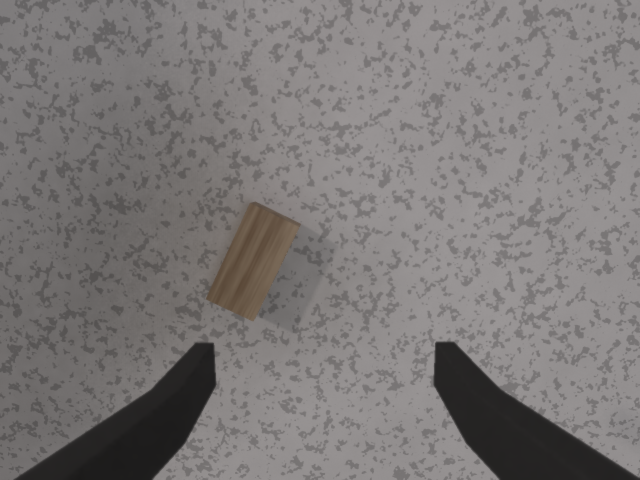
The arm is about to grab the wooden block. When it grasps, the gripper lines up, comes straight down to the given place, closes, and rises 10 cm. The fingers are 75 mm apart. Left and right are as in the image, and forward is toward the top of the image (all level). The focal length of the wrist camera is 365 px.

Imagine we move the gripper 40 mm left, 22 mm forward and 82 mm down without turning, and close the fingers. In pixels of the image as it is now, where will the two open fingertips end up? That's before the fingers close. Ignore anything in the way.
(185, 256) and (320, 255)

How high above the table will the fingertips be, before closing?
12 mm

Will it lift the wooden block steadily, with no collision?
Yes

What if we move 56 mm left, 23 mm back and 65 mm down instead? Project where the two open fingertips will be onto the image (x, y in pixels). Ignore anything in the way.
(148, 345) and (289, 344)

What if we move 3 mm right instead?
(225, 364) and (444, 364)

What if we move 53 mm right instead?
(368, 365) and (589, 364)

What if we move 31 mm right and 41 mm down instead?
(310, 320) and (476, 319)

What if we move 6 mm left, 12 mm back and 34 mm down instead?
(226, 352) and (397, 352)

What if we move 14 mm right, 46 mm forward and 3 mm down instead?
(254, 229) and (481, 228)

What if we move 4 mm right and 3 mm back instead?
(227, 372) and (445, 371)

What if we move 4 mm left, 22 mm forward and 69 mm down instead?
(243, 260) and (388, 259)
